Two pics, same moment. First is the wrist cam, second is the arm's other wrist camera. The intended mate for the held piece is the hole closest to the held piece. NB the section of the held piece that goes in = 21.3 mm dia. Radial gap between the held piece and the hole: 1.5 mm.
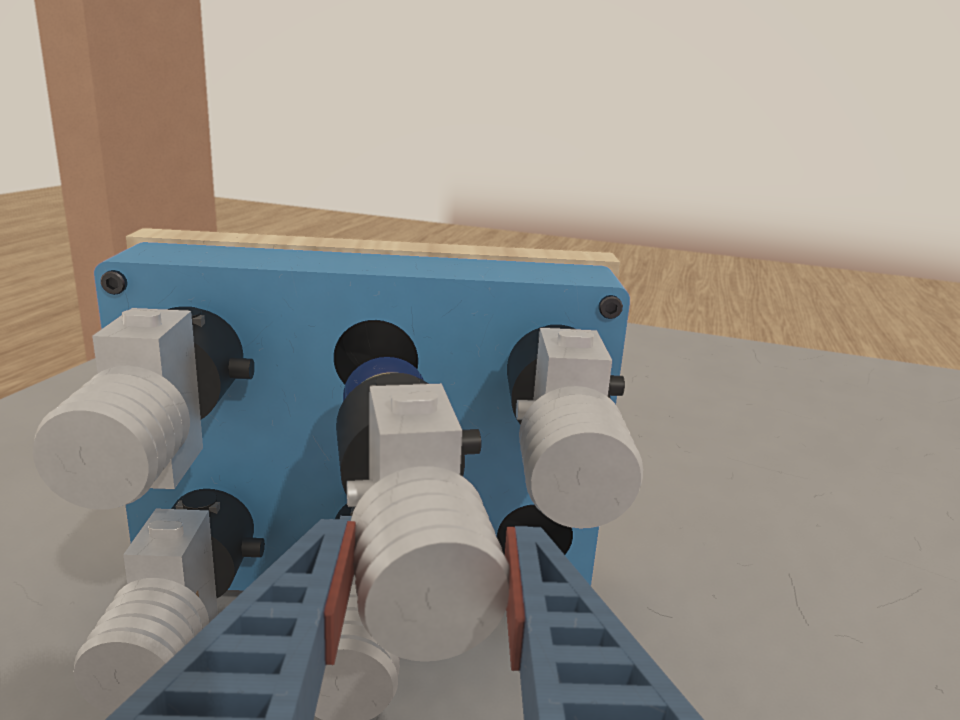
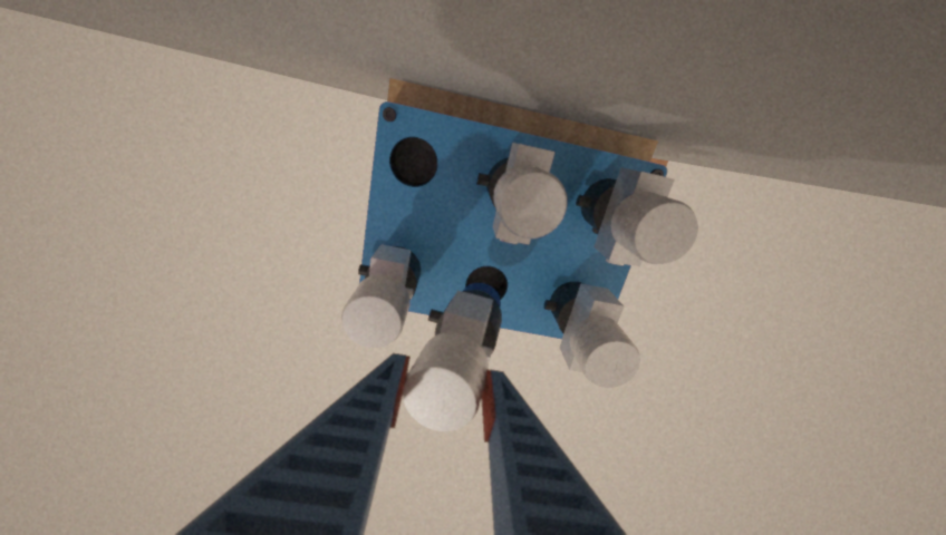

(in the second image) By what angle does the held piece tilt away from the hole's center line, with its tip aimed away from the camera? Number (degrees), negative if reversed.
4
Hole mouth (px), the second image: [486, 285]
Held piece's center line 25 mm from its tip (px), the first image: [396, 439]
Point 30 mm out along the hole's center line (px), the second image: [490, 309]
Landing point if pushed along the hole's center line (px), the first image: [393, 360]
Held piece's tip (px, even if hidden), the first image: [384, 394]
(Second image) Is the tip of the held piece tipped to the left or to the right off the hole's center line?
Right
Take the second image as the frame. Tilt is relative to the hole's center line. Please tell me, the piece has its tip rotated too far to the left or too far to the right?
Too far to the right.
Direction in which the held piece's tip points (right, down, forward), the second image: [0.18, -0.31, 0.93]
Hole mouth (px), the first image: [376, 360]
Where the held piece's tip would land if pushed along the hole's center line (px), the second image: [478, 284]
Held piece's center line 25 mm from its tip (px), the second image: [471, 323]
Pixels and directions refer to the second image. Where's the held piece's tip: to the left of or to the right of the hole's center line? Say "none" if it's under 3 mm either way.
Left
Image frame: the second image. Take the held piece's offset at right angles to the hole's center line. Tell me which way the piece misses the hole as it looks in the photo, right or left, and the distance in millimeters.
Left, 4.6 millimeters
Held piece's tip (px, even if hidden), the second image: [479, 302]
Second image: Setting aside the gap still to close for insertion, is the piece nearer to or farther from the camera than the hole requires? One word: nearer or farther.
nearer
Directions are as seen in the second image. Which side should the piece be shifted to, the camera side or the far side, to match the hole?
The far side, 1.6 mm.
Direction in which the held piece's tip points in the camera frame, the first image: [-0.22, -0.36, 0.91]
